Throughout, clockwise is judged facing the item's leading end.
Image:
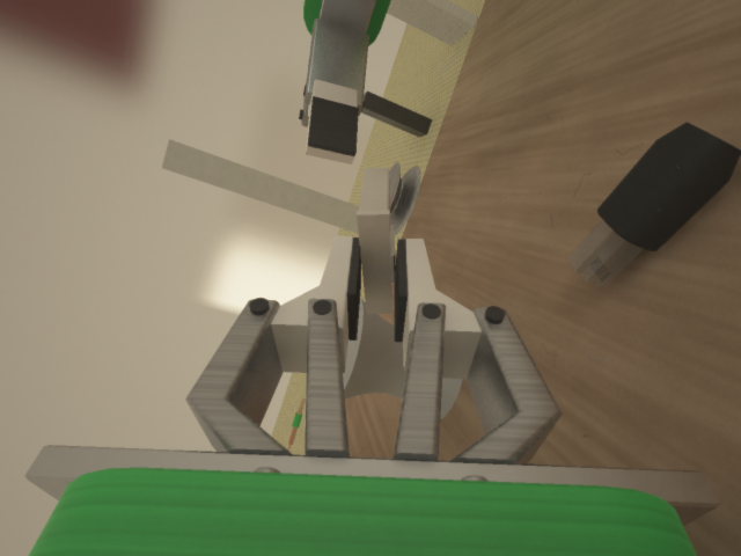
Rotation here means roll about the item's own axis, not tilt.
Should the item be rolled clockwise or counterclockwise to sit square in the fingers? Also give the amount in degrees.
Counterclockwise, 4°
